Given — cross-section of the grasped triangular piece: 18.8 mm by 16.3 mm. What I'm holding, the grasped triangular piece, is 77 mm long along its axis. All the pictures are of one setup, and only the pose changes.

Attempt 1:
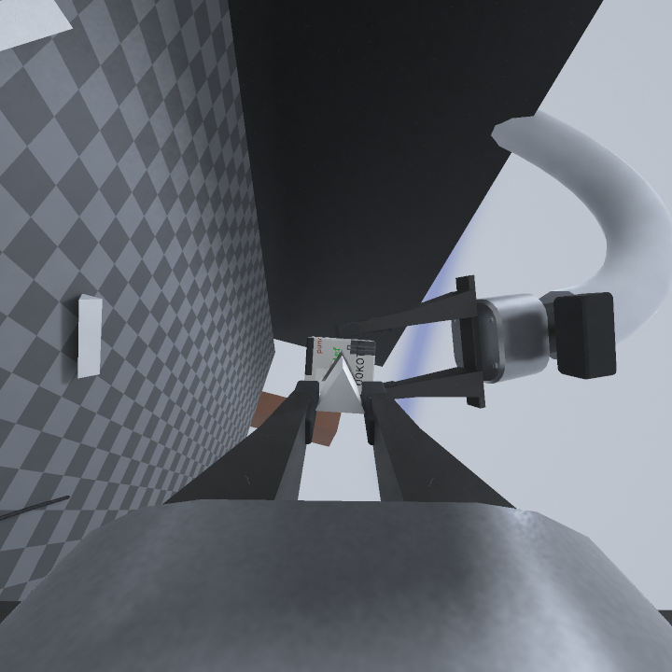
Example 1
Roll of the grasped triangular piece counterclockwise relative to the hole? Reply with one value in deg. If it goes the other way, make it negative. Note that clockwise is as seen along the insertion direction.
0
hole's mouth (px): x=339, y=372
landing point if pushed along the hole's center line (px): x=340, y=371
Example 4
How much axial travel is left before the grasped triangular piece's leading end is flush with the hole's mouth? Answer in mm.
Unclear when looking along the axis: roughly 8 to 31 mm. A side view would settle it.

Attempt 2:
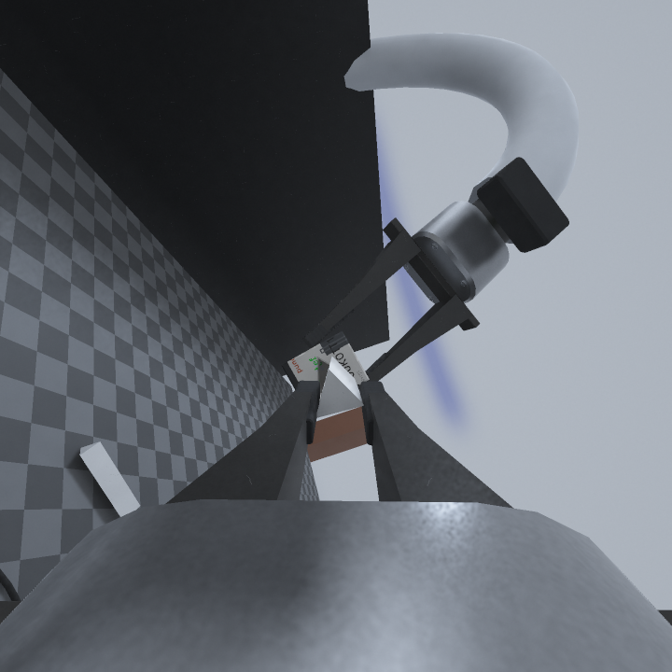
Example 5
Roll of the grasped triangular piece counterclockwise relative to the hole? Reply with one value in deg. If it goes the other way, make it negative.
-15
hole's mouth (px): x=328, y=376
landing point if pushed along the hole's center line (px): x=336, y=372
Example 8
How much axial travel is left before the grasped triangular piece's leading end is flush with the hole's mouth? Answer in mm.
Unclear when looking along the axis: roughly 4 to 27 mm. A side view would settle it.

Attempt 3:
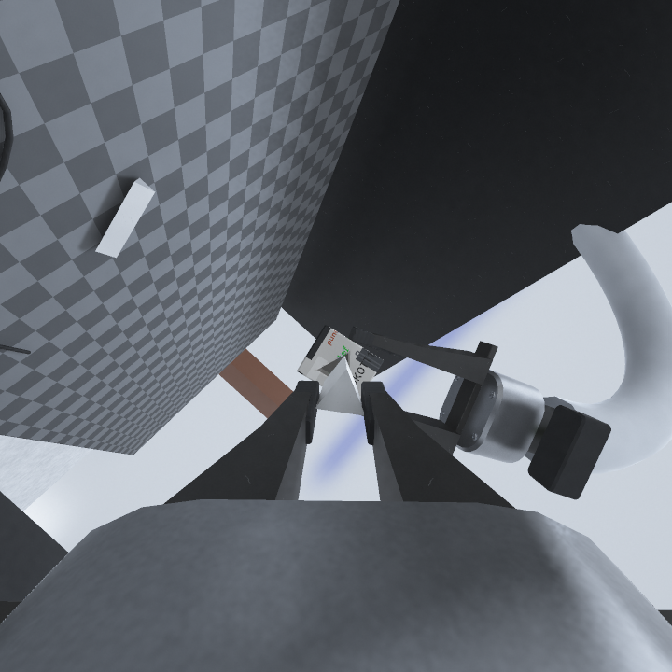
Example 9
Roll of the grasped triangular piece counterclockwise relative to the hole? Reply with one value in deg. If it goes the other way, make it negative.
+23
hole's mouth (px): x=337, y=370
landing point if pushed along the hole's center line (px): x=341, y=372
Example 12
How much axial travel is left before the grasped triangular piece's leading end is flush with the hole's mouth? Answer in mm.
Unclear when looking along the axis: roughly 7 to 31 mm. A side view would settle it.

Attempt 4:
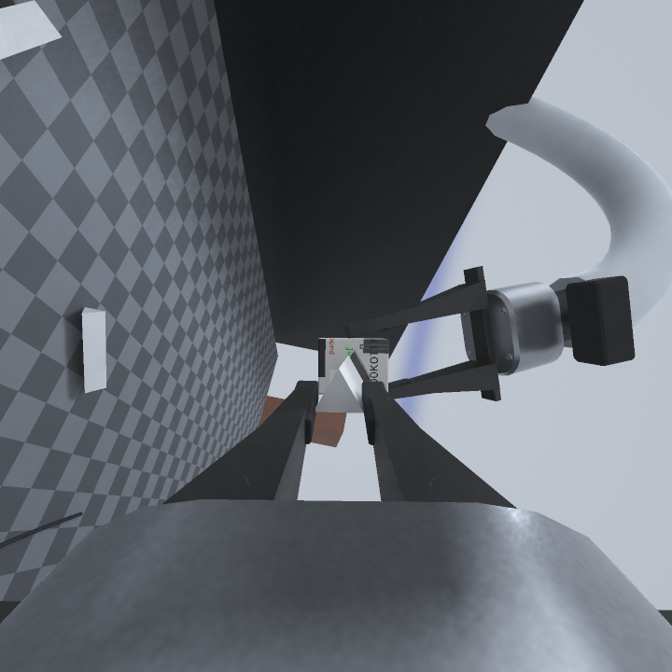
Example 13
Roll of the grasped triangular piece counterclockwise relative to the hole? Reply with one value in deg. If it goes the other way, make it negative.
0
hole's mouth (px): x=353, y=372
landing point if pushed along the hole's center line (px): x=348, y=372
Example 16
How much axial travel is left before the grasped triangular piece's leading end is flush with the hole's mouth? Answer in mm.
Unclear when looking along the axis: roughly 3 to 26 mm. A side view would settle it.

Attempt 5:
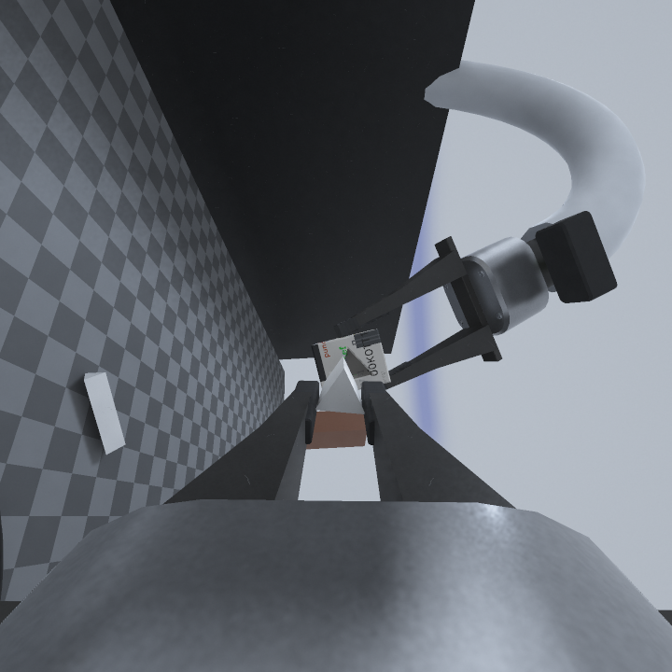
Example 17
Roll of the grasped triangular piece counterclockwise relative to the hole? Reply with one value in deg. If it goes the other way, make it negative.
-19
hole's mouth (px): x=352, y=368
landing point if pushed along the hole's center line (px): x=341, y=372
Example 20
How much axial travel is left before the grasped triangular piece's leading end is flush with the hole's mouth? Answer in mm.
Unclear when looking along the axis: roughly 8 to 32 mm. A side view would settle it.

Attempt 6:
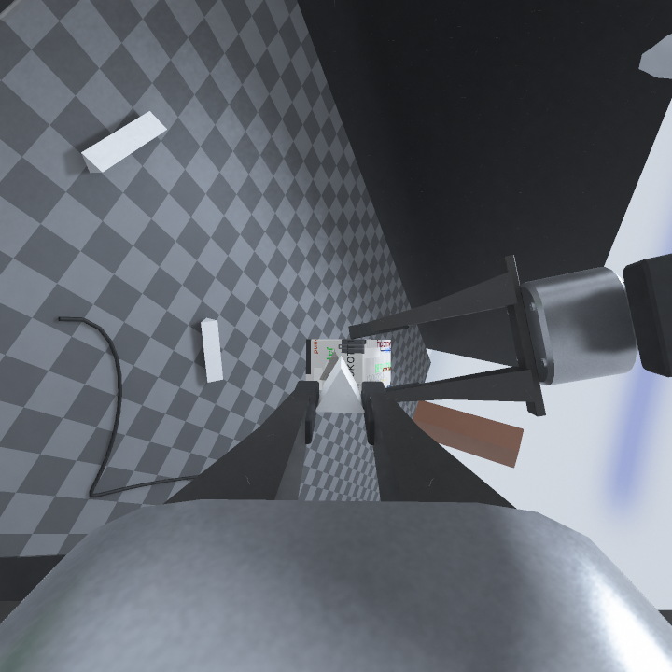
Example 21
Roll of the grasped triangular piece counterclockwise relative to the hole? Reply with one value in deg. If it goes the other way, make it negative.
-1
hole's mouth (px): x=333, y=370
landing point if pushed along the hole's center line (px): x=351, y=372
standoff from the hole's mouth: 14 mm

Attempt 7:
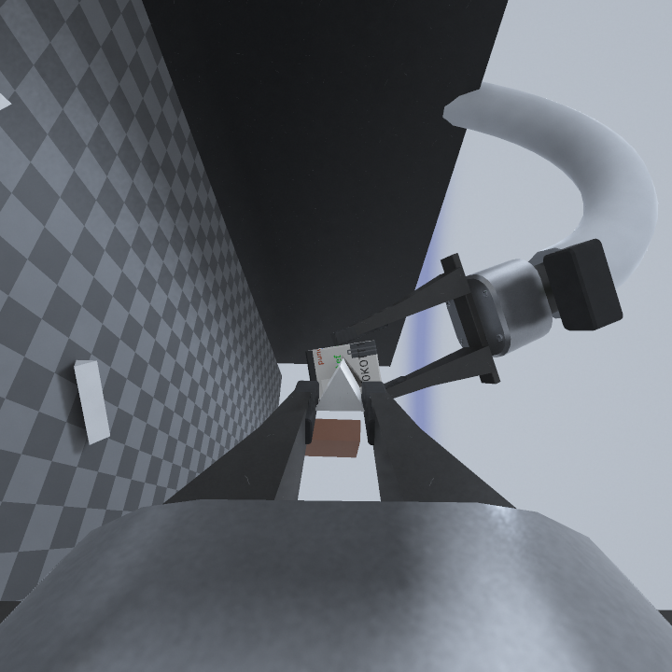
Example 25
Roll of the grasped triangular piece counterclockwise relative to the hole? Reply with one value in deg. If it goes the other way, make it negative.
-10
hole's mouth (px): x=345, y=378
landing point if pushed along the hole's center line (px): x=342, y=375
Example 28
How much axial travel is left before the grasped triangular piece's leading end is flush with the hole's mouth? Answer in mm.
Unclear when looking along the axis: roughly 2 to 25 mm. A side view would settle it.

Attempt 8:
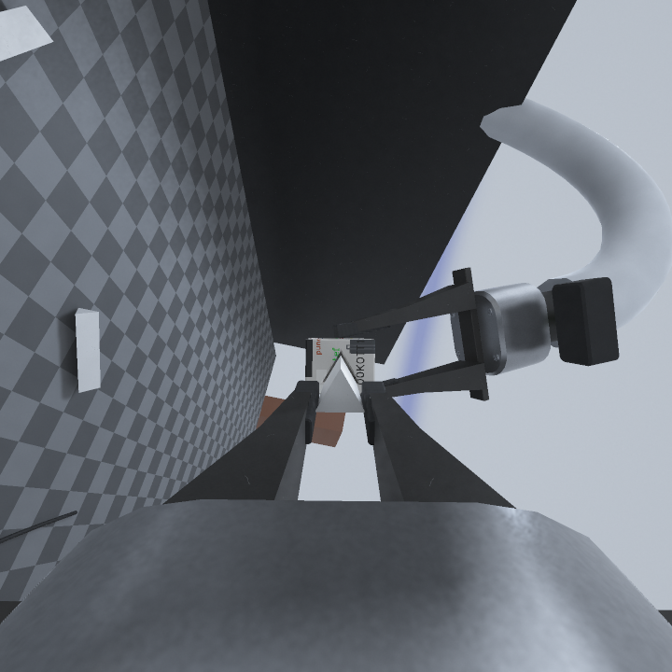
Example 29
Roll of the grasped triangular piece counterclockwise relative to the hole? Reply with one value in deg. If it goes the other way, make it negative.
0
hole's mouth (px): x=340, y=372
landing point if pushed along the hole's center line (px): x=340, y=372
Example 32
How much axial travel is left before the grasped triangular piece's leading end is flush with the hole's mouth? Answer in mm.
Unclear when looking along the axis: roughly 6 to 29 mm. A side view would settle it.
